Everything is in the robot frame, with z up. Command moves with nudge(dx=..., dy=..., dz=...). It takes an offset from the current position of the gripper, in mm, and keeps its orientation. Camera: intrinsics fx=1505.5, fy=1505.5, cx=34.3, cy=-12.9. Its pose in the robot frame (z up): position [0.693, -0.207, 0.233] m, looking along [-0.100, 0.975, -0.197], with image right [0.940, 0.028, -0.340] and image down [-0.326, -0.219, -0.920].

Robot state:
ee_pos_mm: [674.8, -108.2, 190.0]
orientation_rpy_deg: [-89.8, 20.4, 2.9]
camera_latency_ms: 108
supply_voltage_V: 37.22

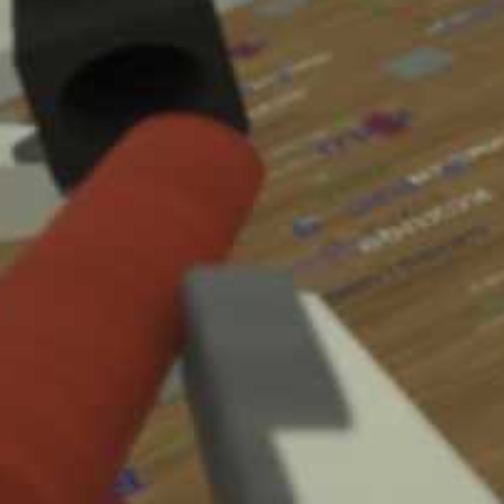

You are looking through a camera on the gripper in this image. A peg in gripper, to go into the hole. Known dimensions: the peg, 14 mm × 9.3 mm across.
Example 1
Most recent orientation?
[-89.8, 20.4, 2.9]
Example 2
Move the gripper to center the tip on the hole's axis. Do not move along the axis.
nudge(dx=-3.9, dy=-0.4, dz=3.0)
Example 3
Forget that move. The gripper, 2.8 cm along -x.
nudge(dx=-28.0, dy=0.0, dz=0.0)
